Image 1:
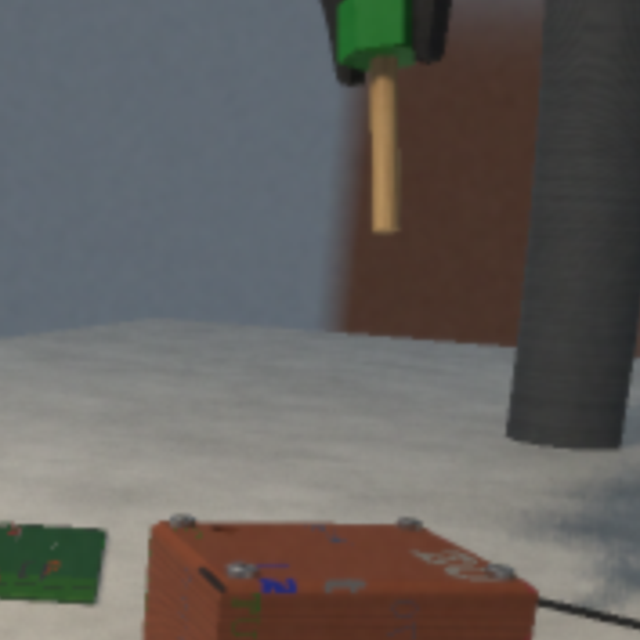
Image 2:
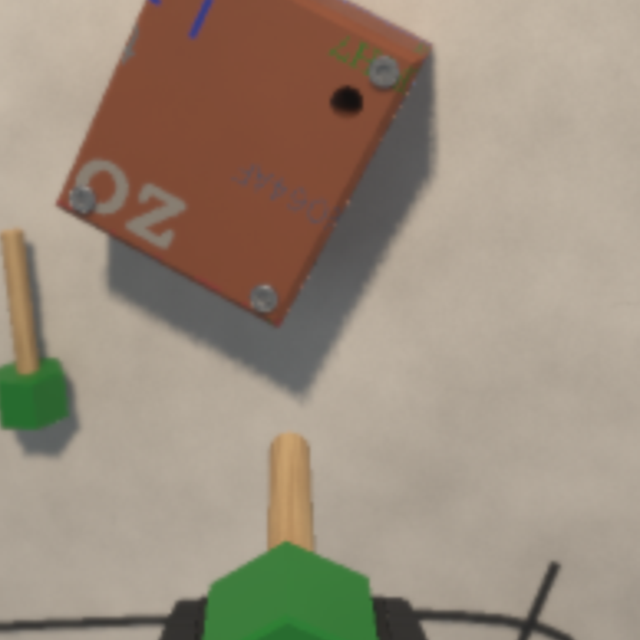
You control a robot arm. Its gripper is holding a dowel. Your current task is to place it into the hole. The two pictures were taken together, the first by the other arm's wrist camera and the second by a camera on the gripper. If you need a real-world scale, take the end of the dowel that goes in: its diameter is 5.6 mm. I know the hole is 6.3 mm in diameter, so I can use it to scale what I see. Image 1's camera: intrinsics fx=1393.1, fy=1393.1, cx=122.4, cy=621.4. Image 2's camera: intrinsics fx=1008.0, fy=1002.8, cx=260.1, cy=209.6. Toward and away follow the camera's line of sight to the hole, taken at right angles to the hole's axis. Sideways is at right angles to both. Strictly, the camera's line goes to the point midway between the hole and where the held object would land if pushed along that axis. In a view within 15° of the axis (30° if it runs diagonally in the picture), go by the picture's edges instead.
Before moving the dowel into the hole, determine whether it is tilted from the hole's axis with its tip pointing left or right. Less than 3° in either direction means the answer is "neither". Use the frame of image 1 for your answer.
Right
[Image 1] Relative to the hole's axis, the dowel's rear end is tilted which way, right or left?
Left
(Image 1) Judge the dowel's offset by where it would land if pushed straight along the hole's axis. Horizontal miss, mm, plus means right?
27.5 mm
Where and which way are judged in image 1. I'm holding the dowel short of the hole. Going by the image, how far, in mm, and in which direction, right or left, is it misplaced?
27.5 mm, right
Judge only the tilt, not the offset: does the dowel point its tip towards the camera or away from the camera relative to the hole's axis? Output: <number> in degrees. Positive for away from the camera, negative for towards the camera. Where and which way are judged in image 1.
-9
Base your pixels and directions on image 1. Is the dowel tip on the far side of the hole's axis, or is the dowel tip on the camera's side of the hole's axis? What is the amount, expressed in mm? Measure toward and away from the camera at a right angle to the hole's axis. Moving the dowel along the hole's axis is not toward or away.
Far side, 30.2 mm
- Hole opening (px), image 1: (225, 529)
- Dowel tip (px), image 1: (386, 231)
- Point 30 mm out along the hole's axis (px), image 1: (237, 383)
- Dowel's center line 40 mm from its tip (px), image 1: (383, 36)
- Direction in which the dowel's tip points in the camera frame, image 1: [0.03, 0.99, 0.11]
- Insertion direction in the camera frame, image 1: [-0.06, 0.96, 0.27]
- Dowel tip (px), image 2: (289, 450)
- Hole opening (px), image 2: (346, 102)
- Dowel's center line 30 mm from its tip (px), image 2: (291, 585)
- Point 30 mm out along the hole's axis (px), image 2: (322, 126)
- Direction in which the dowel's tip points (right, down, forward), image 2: [0.02, -0.27, 0.96]
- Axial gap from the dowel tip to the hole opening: 61.3 mm
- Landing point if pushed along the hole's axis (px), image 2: (346, 308)
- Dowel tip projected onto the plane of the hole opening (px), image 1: (355, 512)
